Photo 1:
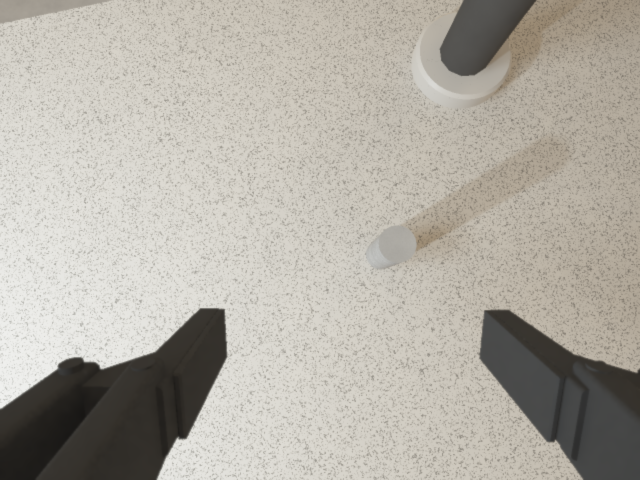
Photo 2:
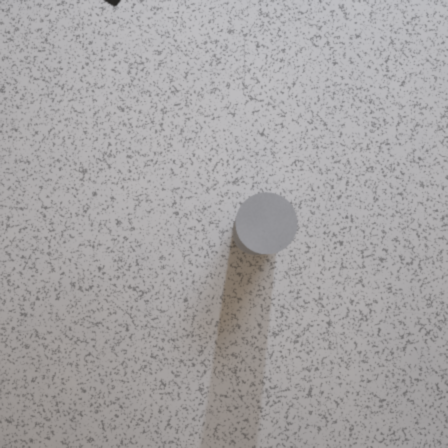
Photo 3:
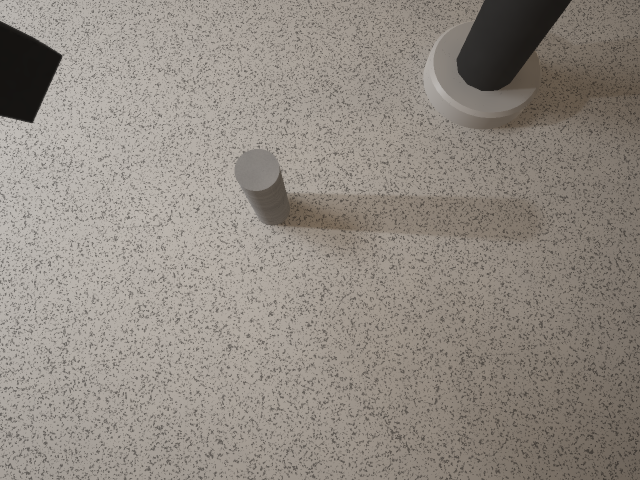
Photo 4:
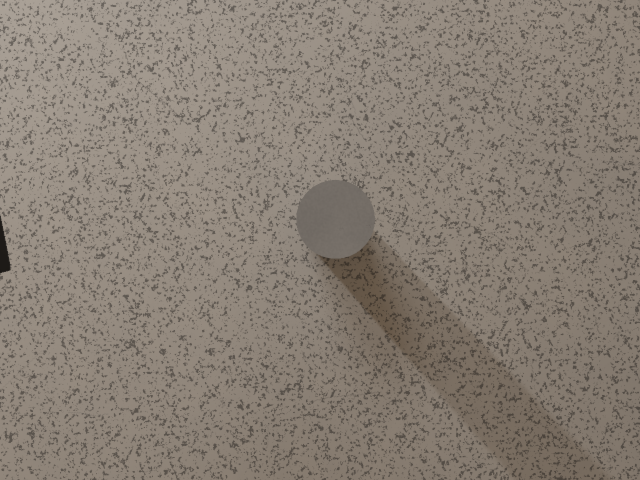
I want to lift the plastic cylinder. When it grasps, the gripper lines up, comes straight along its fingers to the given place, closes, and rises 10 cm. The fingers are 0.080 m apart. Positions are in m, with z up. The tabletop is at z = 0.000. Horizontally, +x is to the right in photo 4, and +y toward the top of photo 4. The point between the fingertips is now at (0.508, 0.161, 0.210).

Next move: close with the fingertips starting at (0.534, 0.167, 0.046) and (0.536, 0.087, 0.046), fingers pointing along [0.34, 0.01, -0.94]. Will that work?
No
